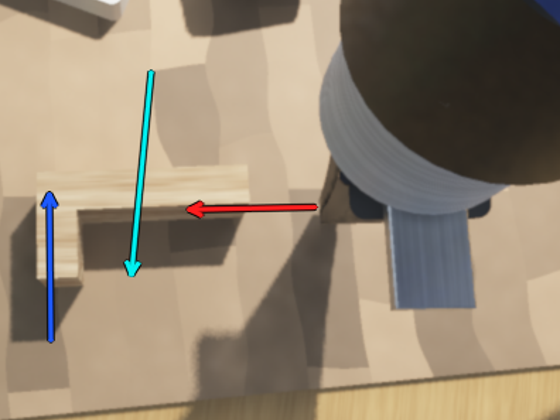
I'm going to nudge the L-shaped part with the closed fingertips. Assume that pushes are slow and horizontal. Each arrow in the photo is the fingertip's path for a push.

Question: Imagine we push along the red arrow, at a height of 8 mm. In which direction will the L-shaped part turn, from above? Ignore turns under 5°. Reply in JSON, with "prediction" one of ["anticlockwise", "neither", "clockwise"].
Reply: {"prediction": "neither"}
